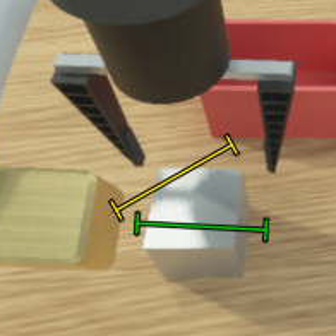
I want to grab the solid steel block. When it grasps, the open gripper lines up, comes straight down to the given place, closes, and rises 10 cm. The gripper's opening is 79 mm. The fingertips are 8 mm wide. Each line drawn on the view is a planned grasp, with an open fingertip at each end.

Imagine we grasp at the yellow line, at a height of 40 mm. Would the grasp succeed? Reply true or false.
false
